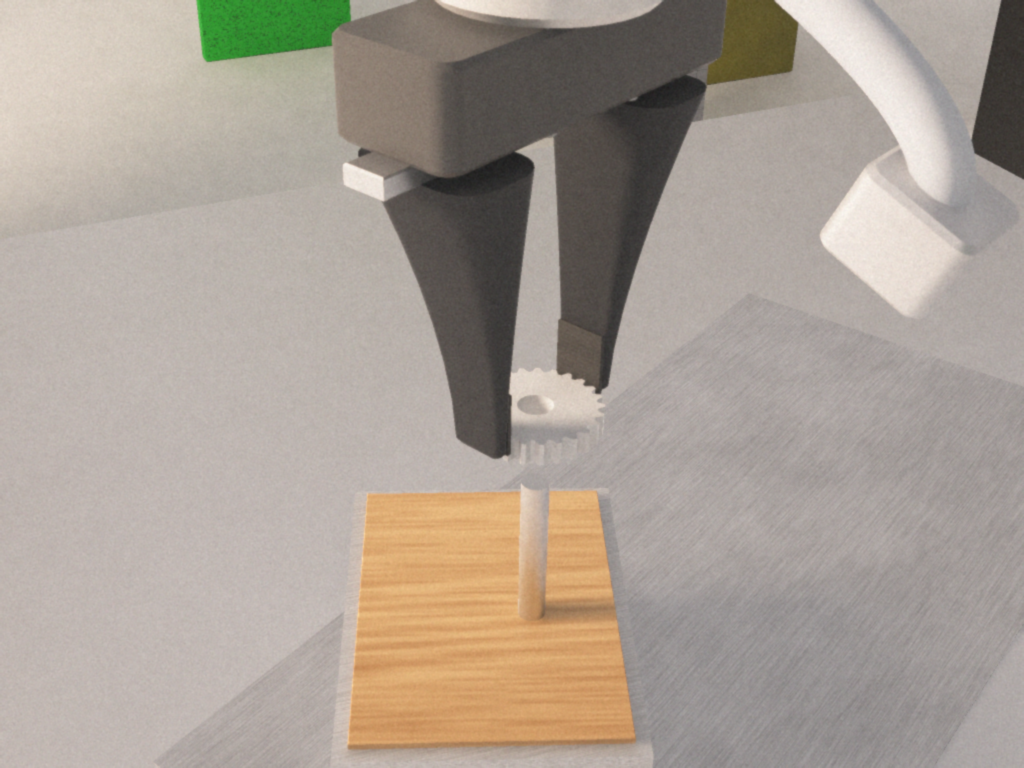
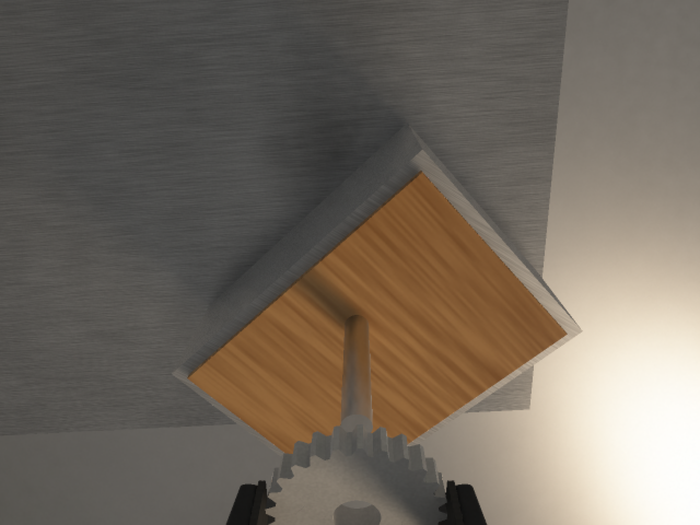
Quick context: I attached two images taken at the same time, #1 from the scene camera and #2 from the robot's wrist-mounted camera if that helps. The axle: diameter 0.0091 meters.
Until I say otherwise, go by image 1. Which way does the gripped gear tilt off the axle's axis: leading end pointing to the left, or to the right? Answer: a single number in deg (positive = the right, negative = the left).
0
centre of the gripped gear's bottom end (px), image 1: [534, 424]
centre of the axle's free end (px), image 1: [535, 481]
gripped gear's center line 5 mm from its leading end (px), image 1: [535, 410]
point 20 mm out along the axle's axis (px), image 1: [537, 429]
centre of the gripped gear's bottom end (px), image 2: [356, 492]
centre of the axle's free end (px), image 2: [356, 427]
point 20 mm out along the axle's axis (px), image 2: [356, 484]
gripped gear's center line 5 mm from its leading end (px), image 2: [356, 509]
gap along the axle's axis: 21.3 mm
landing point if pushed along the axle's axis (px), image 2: [357, 429]
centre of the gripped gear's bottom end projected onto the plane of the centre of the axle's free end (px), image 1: [533, 480]
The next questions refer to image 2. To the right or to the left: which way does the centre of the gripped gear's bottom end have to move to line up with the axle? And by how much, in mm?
left, 0.1 mm
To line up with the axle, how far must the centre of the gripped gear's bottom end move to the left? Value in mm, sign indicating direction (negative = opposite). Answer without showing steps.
0.1
